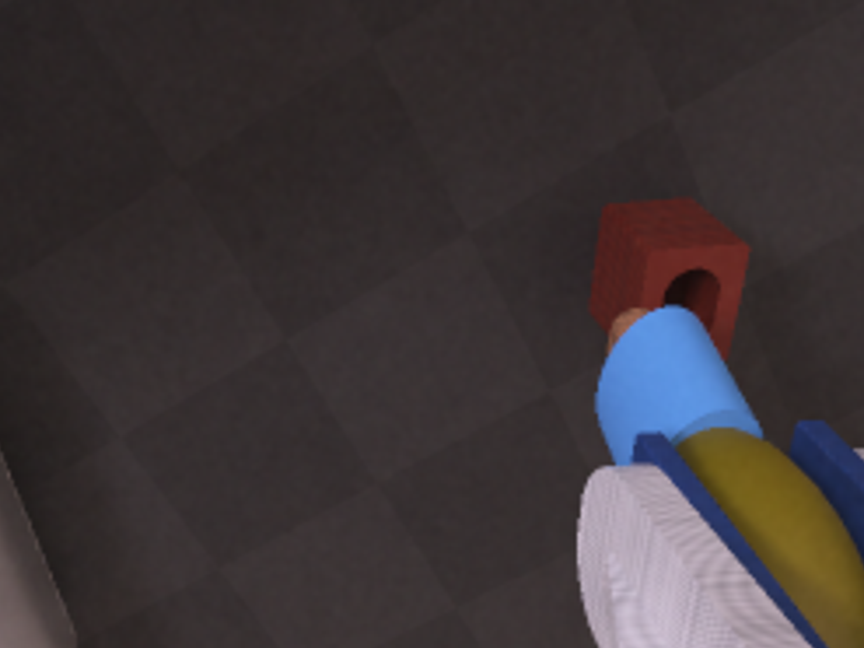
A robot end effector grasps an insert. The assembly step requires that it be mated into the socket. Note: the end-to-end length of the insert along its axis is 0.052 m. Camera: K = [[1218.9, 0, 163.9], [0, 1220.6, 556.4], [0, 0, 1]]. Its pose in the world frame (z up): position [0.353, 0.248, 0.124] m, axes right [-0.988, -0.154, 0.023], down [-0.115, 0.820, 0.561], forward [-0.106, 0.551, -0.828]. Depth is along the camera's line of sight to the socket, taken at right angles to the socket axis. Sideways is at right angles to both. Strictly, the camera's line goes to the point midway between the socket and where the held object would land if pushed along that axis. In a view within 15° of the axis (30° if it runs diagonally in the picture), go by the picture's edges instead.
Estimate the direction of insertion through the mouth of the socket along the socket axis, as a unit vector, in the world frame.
[0.00, 0.00, -1.00]
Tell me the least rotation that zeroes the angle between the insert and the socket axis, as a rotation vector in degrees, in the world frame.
[11, 0, 0]
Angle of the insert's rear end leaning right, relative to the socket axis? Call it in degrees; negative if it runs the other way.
-9
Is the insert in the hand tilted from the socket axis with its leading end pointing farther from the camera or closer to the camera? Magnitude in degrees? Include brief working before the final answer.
Leading end at [630, 337]
20 mm back along its center line: [689, 462]
If it were straight, that would be at [706, 428]
The difference has a component of 19.9 px farther from the camera
At about 8.89 px/mm, that's 19.9 / 8.89 = 2.2 mm
Its rear end leans asin(2.2 / 20) = 6° that way, so its leading end points closer to the camera
Answer: Closer, 6 degrees
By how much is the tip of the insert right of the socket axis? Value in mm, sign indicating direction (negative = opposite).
-6.0
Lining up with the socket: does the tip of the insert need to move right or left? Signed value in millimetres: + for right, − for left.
6.0
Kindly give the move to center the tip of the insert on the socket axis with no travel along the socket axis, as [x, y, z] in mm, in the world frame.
[-5.2, -3.7, 0.0]
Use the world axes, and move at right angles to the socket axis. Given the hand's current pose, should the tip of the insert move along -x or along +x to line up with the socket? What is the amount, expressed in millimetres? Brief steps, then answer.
Move right ≈ 6.0 mm, along [-0.56, -0.83, 0.00]
Move farther from the camera ≈ 2.3 mm, along [-0.83, 0.56, 0.00]
x: 6.0 × -0.56 + 2.3 × -0.83 = -5.3 mm
Answer: -x, 5.3 mm
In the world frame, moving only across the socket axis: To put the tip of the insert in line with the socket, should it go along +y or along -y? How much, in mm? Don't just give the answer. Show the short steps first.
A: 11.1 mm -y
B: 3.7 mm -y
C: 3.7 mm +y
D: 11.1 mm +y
Move right ≈ 6.0 mm, along [-0.56, -0.83, 0.00]
Move farther from the camera ≈ 2.3 mm, along [-0.83, 0.56, 0.00]
y: 6.0 × -0.83 + 2.3 × 0.56 = -3.7 mm
Answer: B
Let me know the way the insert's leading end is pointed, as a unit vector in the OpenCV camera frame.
[0.00, -0.71, 0.71]
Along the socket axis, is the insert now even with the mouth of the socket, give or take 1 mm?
Yes
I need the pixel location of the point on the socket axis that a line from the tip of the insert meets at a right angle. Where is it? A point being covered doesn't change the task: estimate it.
[692, 311]
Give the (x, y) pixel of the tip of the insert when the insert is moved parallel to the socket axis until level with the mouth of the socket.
[628, 334]
